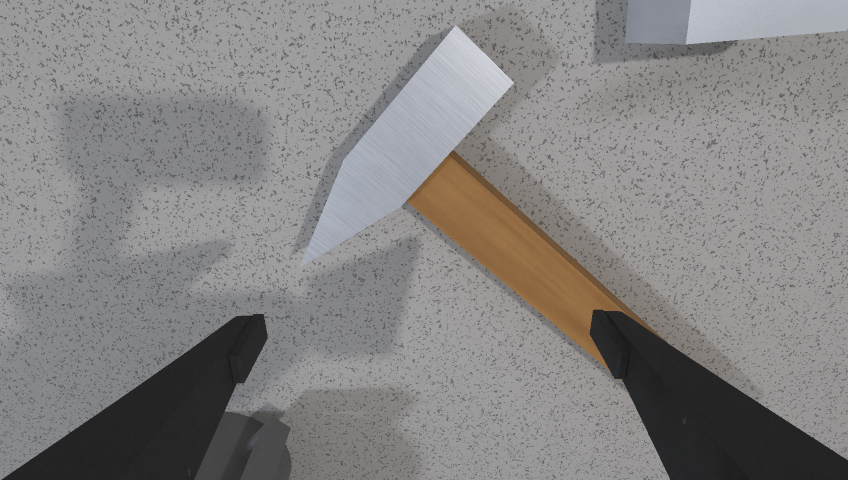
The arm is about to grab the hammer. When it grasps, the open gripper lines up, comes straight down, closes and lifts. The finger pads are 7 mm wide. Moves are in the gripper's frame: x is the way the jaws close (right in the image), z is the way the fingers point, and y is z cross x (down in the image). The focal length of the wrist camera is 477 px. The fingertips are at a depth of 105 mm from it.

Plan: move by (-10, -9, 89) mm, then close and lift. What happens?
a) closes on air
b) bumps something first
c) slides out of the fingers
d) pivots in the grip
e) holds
a
